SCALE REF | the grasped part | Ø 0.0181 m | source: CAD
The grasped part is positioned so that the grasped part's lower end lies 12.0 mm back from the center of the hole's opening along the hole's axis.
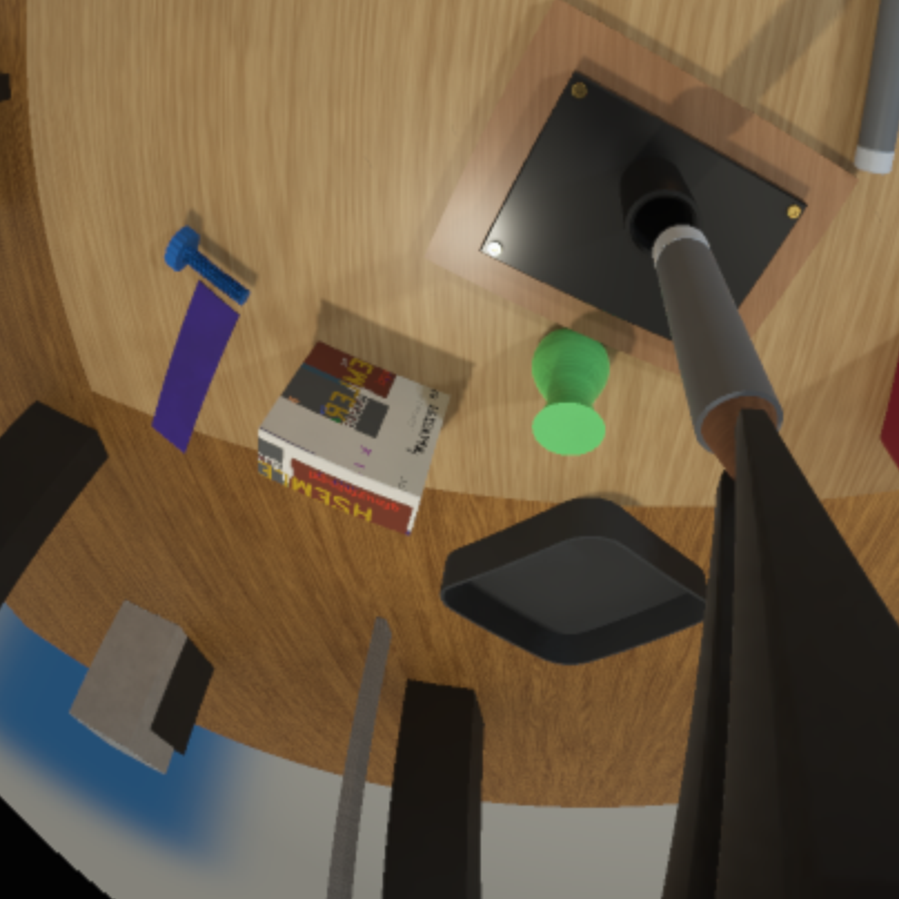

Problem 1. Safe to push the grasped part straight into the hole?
Not yet. Shift the grasped part 3 mm left and 4 mm closer to the camera. Then guide it straight in.
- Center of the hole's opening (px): x=664, y=226
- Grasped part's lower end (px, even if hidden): x=680, y=249
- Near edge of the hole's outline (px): x=654, y=199
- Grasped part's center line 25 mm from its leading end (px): x=692, y=286
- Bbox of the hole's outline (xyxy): [633, 198, 694, 254]
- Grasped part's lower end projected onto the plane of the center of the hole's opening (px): x=675, y=235
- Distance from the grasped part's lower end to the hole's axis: 5 mm
